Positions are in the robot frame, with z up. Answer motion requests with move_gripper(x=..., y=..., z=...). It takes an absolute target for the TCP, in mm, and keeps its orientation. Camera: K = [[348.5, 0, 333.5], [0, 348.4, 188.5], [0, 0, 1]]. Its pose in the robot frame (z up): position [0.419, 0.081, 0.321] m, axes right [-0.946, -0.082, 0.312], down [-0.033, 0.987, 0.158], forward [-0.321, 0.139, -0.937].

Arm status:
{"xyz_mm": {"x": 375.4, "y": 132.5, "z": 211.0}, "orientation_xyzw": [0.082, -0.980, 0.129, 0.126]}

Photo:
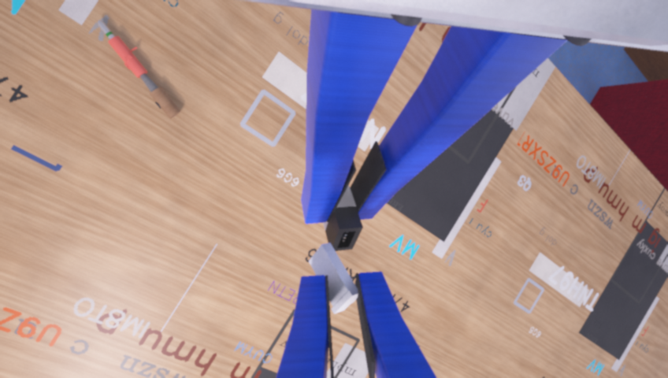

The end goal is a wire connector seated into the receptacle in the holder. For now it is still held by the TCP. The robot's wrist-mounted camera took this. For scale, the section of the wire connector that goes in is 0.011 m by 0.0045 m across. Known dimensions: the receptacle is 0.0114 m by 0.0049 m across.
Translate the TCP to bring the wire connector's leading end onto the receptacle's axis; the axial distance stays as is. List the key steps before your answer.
Now at {"x": 375.4, "y": 132.5, "z": 211.0}
Move by {"x": -9.5, "y": -4.5, "z": 3.3}
x: 375.4 - 9.5 = 365.9
y: 132.5 - 4.5 = 128.0
z: 211.0 + 3.3 = 214.3
Final answer: move_gripper(x=365.9, y=128.0, z=214.3)
